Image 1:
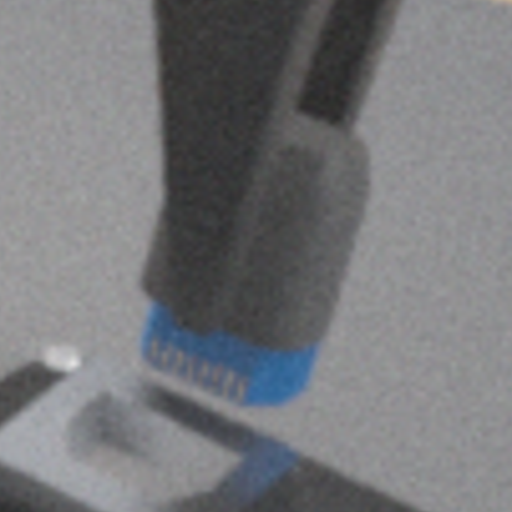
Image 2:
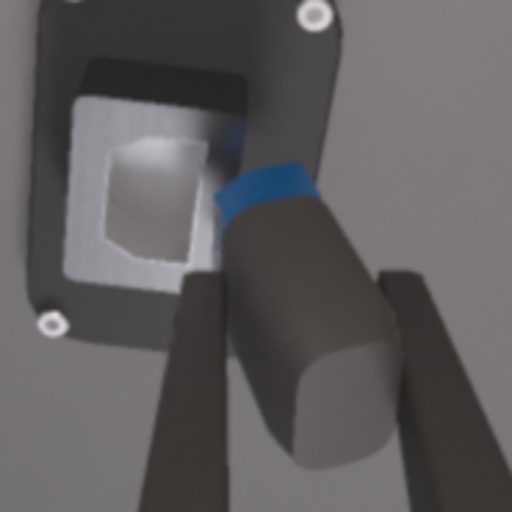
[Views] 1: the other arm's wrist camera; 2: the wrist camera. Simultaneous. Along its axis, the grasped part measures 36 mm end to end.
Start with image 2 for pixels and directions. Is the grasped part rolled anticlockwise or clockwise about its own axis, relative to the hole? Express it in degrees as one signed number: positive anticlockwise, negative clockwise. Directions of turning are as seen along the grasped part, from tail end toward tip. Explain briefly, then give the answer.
Across its tip, its midline runs from (212, 234) to (295, 218)
Matched to the hole, that would run from (212, 230) to (295, 222)
So it's rolled about 7° anticlockwise
So: 7
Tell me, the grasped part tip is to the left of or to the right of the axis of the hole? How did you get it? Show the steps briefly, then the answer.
Tip at (254, 226), hole at (151, 201)
Gap along the axis ≈ 3.0 mm
Pushed straight in, it lands at (254, 214)
Its miss has a component of 104.0 px to the right
Scale that way ≈ 6.47 px/mm
Offset = 104.0 / 6.47 = 16.1 mm
So: Right
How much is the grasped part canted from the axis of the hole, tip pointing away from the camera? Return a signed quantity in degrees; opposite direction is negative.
-2
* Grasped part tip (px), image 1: (214, 373)
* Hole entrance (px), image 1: (141, 450)
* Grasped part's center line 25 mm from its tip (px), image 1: (263, 204)
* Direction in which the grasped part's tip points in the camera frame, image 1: [-0.25, 0.90, 0.34]
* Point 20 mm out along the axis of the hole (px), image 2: (137, 284)
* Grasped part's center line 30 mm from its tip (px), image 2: (328, 370)
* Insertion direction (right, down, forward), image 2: [0.04, -0.45, 0.89]
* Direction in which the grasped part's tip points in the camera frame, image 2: [-0.29, -0.49, 0.82]
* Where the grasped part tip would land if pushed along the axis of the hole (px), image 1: (213, 390)
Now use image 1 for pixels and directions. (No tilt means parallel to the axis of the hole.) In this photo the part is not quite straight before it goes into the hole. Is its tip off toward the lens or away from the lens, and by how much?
Toward the lens, 16°
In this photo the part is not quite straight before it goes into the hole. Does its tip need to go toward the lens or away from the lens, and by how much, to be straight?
Away from the lens, 16°
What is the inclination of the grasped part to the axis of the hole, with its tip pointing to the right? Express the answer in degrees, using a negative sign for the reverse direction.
-12
